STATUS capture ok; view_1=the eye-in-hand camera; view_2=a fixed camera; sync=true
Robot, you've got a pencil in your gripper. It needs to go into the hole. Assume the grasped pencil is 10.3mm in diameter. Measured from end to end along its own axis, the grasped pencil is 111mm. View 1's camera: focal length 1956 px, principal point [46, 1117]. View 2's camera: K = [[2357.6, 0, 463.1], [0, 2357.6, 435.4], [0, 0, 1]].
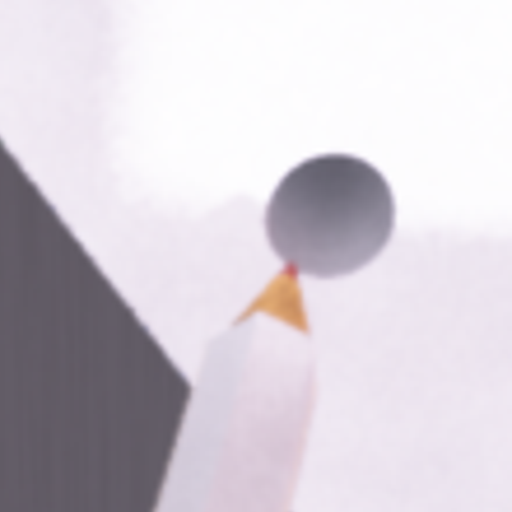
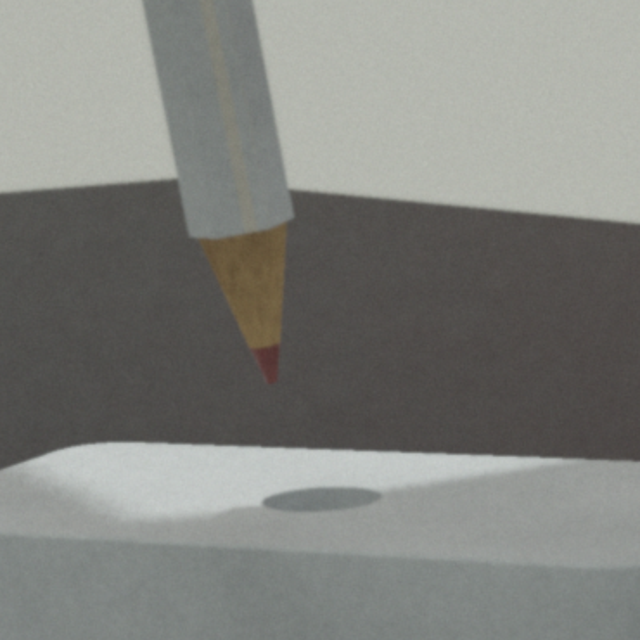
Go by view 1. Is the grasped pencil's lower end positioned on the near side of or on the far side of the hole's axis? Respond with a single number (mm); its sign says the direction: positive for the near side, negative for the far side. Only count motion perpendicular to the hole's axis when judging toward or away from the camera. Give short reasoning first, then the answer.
View 1: leading end at [290, 267], hole at [330, 216]
View 2: leading end at [272, 382], hole at [321, 498]
Let g be the gap along the axis, d the offset away from view 1's camera, and s the offset to the right in view 1
s ≈ -3.6 mm
In view 1 it looks 3.7 mm out along the axis: 0.48 g + 0.88 d + 0.02 s = 3.7
In view 2 it looks 11.8 mm out along the axis: 0.98 g - 0.17 d + 0.1 s = 11.8
Solving: g = 12.0 mm, d = -2.3 mm
Final answer: 2.3

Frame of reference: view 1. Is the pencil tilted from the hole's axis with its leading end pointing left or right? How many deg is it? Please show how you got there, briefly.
Leading end at [290, 267]
30 mm back along its center line: [235, 472]
If it were straight, that would be at [289, 476]
The difference has a component of 54.4 px left
At about 12.86 px/mm, that's 54.4 / 12.86 = 4.2 mm
Its tail end leans asin(4.2 / 30) = 8° that way, so its leading end points right
Final answer: 8° right

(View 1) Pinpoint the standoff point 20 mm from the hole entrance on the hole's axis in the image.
[332, 340]

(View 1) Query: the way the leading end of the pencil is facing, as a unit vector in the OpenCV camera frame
[0.22, -0.79, 0.58]

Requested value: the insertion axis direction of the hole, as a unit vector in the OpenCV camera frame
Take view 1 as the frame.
[0.08, -0.80, 0.59]

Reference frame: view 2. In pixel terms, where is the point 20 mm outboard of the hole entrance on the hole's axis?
[310, 300]

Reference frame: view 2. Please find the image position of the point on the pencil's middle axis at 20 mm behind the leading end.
[233, 184]

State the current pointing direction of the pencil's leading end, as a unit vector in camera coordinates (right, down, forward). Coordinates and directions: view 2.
[0.17, 0.95, 0.24]

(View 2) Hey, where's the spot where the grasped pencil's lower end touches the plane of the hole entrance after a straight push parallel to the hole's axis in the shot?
[279, 501]

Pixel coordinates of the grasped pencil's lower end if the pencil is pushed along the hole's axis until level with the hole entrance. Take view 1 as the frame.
[290, 195]

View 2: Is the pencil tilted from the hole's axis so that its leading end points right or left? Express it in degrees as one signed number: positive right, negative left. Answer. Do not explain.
7

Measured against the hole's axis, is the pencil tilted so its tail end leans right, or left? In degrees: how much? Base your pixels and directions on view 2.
7° left
